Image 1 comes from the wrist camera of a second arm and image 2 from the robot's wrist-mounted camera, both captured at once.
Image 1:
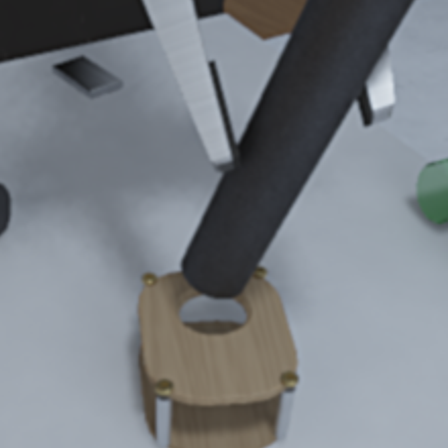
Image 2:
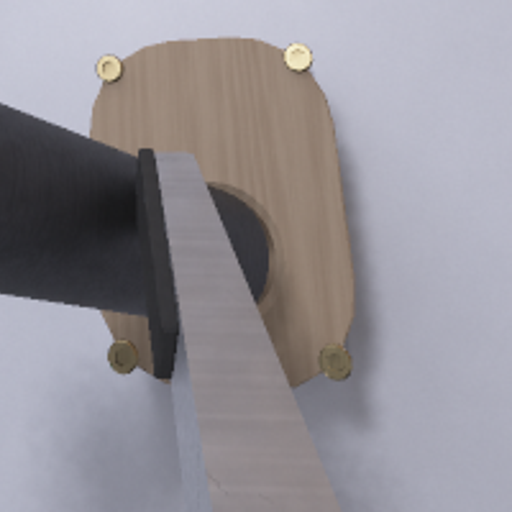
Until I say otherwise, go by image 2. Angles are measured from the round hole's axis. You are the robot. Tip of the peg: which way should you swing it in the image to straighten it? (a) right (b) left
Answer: b

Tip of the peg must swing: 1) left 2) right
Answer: 1

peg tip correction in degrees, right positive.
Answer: -18

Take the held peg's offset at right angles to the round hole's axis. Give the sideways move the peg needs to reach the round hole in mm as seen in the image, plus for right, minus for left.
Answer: -1.5 mm

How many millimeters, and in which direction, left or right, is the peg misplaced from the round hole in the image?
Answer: 1.5 mm, right

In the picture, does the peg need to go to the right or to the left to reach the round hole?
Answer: It needs to go to the left.

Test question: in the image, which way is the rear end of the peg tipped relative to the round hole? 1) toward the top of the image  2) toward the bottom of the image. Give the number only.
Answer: 1
